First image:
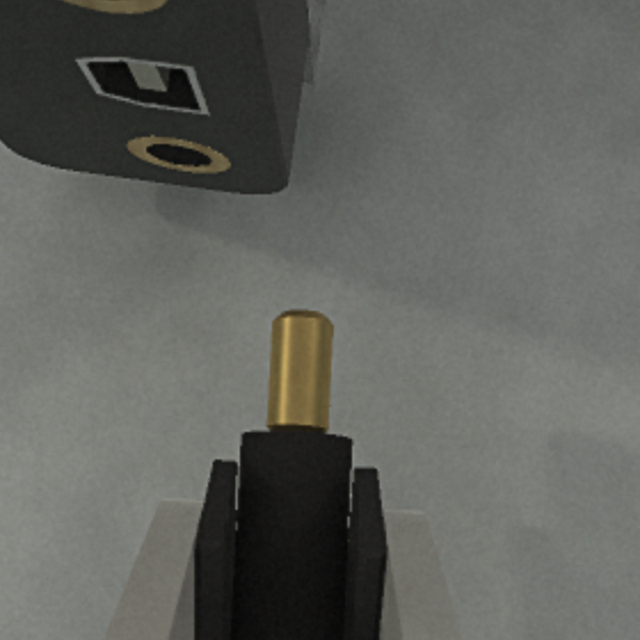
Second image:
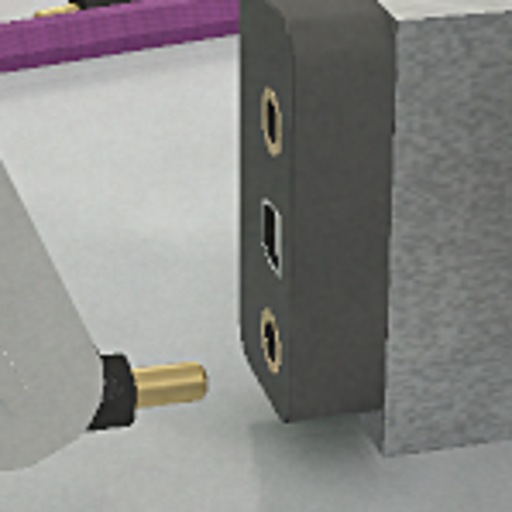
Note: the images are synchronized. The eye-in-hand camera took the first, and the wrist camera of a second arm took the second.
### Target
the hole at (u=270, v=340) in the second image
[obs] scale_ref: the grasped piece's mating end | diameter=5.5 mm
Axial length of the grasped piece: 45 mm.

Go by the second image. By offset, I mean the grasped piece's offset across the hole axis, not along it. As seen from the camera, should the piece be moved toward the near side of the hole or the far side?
far

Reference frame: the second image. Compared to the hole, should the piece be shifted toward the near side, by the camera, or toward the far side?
Toward the far side, 13 mm.

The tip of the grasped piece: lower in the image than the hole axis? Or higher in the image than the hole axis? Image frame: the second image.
lower

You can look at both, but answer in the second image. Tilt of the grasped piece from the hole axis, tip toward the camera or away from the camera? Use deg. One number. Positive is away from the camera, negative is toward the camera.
6

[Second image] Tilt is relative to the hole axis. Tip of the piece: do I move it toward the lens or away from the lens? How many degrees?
Toward the lens, 6°
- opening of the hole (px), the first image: (179, 155)
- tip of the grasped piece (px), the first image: (303, 314)
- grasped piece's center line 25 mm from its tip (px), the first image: (288, 596)
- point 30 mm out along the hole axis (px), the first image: (133, 479)
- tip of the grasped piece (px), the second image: (203, 380)
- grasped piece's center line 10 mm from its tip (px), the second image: (132, 389)
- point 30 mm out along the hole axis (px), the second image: (63, 367)
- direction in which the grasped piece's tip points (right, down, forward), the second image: [0.92, -0.10, 0.38]
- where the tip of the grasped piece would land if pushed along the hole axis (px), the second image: (297, 367)
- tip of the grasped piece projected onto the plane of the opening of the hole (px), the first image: (324, 166)
